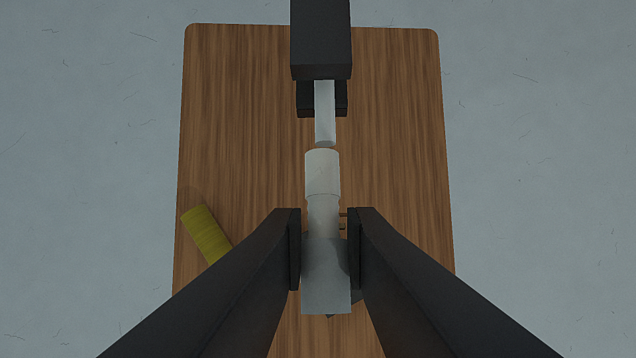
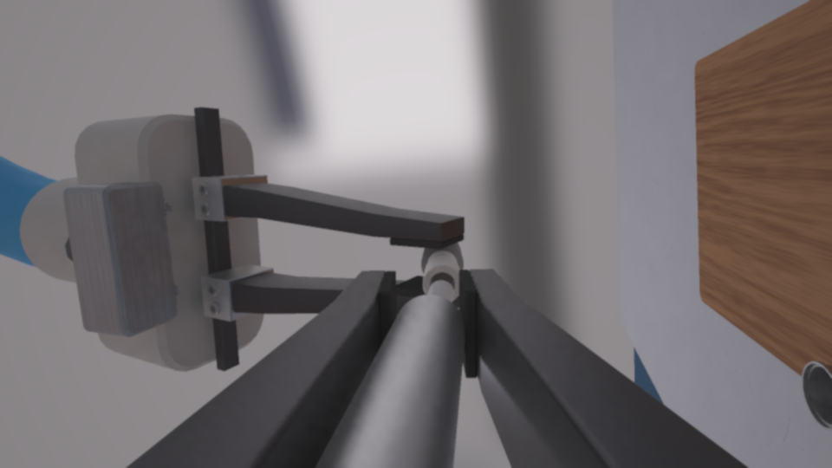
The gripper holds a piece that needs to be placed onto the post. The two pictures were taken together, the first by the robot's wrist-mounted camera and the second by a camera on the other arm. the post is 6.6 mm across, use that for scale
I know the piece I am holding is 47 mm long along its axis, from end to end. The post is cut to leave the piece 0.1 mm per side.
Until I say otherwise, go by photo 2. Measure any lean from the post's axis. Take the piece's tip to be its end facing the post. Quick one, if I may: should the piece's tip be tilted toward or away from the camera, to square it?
Away
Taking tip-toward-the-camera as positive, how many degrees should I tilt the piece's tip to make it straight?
-2 degrees
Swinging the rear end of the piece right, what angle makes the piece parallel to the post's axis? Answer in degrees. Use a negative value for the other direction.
4
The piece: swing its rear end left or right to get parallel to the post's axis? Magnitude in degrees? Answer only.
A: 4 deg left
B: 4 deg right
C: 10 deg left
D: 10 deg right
B
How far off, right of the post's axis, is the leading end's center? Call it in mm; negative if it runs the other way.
-0.4
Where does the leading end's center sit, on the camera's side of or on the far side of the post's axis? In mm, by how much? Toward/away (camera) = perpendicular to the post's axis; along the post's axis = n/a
Camera's side, 1.2 mm
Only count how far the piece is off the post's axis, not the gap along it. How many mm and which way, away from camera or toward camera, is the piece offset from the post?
1.2 mm toward the camera.
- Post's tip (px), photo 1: [325, 143]
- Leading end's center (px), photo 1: [321, 154]
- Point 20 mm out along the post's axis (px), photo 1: [326, 206]
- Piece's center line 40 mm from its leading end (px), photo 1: [325, 286]
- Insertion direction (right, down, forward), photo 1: [-0.02, -0.97, 0.23]
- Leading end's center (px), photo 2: [442, 284]
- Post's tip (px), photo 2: [441, 292]
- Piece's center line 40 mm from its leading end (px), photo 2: [442, 257]
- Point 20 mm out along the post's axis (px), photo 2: [446, 275]
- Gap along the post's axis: 3.3 mm
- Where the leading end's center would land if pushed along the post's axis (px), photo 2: [441, 287]
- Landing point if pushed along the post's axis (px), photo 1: [321, 144]
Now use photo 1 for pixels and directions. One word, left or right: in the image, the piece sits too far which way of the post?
left
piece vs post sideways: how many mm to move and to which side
1.2 mm, right
